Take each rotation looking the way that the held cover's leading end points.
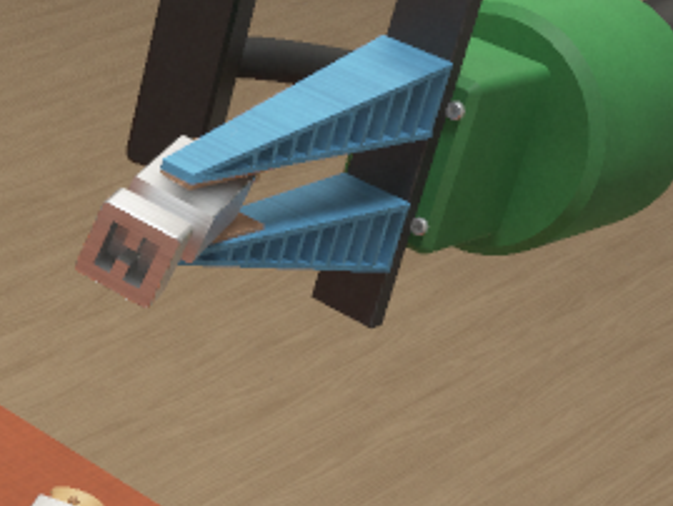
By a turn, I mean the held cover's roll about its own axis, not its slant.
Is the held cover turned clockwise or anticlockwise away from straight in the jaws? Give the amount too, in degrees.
Anticlockwise, 11 degrees
